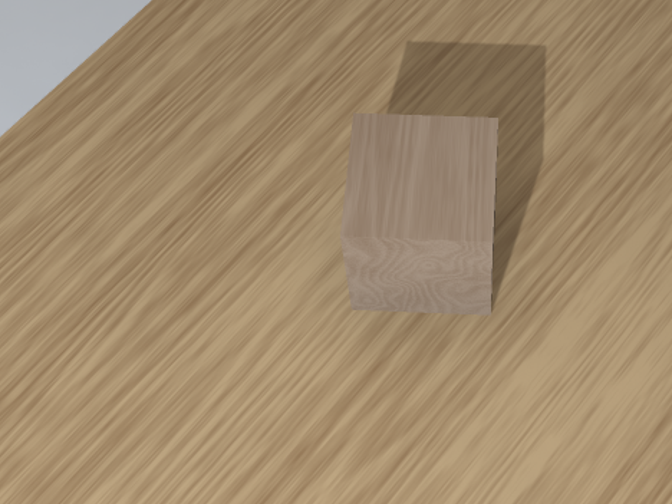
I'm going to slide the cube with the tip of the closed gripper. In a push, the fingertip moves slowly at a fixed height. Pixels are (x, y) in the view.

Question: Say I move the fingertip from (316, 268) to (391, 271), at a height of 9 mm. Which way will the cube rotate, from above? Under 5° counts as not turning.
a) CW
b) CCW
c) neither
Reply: b
